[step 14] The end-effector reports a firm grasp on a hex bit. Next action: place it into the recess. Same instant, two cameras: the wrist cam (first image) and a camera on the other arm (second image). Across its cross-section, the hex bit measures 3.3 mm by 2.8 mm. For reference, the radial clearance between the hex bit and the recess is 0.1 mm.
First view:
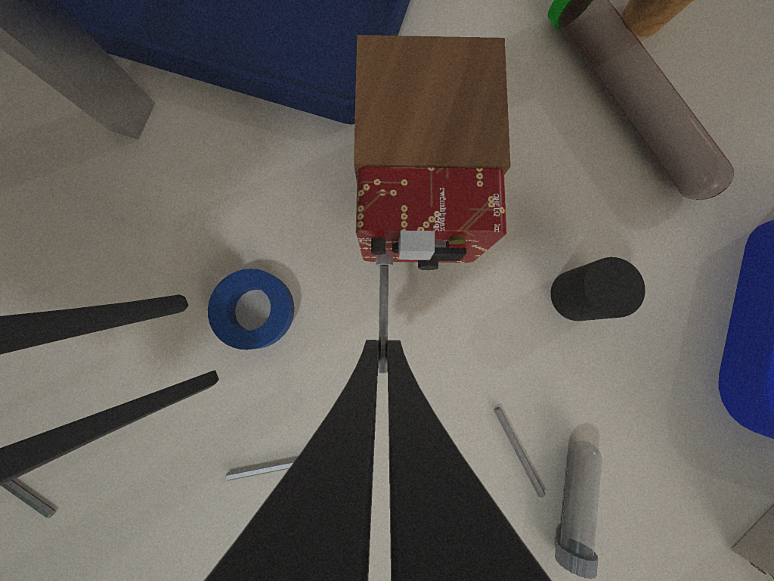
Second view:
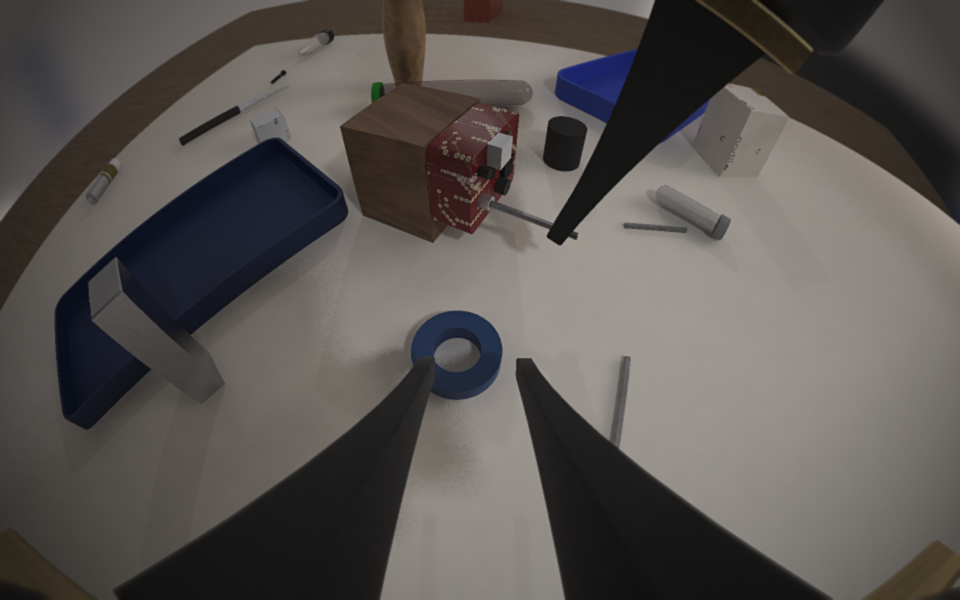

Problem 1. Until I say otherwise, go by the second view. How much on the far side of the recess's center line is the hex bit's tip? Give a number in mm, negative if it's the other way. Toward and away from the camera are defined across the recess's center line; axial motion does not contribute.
0.0
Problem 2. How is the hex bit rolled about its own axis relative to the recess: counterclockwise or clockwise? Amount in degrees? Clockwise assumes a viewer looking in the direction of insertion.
Hard to tell from this view: somewhere between 5° clockwise and 32° counterclockwise. A closer look or another angle would help.
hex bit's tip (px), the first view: [384, 266]
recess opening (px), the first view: [384, 265]
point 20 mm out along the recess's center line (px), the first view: [383, 319]
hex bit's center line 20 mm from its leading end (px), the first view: [383, 319]
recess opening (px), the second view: [491, 203]
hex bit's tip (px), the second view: [491, 203]
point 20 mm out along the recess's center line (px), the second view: [534, 219]
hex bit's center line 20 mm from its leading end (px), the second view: [535, 220]
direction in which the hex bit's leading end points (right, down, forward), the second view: [-0.89, -0.39, 0.24]
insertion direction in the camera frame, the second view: [-0.89, -0.39, 0.24]
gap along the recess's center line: 0.2 mm
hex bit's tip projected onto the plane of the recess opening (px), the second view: [491, 203]
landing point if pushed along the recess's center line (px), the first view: [384, 265]
